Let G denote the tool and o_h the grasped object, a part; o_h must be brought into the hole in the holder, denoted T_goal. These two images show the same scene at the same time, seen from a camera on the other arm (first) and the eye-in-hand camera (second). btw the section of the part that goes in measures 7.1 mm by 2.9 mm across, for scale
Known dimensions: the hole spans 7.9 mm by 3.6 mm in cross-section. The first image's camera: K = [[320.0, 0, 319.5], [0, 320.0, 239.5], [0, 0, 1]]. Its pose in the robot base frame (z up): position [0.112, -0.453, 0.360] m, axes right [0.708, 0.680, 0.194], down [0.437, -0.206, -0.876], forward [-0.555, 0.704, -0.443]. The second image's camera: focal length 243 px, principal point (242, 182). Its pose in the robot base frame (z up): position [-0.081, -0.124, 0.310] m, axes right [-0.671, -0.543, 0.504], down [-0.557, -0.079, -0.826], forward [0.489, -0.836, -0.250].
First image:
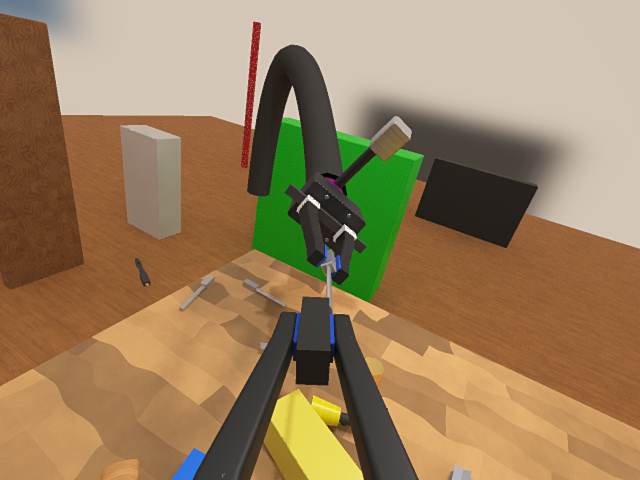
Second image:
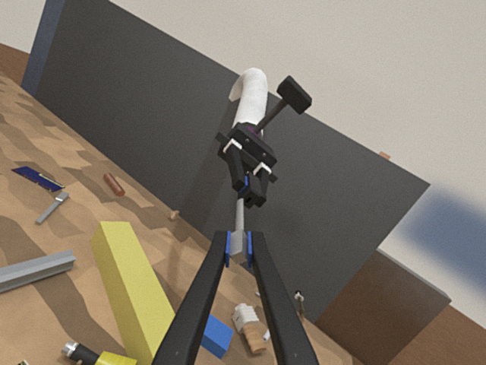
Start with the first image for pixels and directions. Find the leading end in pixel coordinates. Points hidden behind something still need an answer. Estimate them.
(329, 310)
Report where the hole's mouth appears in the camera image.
(315, 312)
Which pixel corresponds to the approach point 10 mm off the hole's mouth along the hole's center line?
(316, 303)
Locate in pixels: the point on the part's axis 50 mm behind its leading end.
(328, 272)
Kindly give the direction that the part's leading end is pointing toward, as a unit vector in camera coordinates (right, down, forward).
[-0.01, 0.36, -0.93]
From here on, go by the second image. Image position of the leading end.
(240, 200)
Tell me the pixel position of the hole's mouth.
(248, 200)
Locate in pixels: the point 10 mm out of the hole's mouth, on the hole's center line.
(248, 205)
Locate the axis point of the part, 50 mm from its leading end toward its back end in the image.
(239, 229)
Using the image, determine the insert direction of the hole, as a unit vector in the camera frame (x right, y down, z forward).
[0.00, -0.39, 0.92]
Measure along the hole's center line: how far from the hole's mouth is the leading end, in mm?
6.8 mm
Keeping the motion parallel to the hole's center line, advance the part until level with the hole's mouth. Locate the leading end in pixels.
(240, 197)
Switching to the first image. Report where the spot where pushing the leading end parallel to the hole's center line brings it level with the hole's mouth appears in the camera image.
(330, 316)
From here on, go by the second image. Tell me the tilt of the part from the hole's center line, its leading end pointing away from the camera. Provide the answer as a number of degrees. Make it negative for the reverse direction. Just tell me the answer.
0
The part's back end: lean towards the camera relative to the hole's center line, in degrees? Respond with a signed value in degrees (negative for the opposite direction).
0
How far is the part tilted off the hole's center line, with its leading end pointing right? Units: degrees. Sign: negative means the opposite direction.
0
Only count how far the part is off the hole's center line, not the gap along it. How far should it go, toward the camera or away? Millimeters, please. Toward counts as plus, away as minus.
-3.7 mm
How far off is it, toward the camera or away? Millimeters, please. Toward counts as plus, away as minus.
+3.7 mm
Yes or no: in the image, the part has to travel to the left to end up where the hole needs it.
No
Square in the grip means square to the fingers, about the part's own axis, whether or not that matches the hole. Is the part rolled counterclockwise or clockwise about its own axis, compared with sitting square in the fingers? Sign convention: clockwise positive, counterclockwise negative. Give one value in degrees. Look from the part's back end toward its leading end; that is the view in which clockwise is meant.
-29
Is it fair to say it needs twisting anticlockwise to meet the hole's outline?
Yes
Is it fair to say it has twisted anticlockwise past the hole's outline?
No
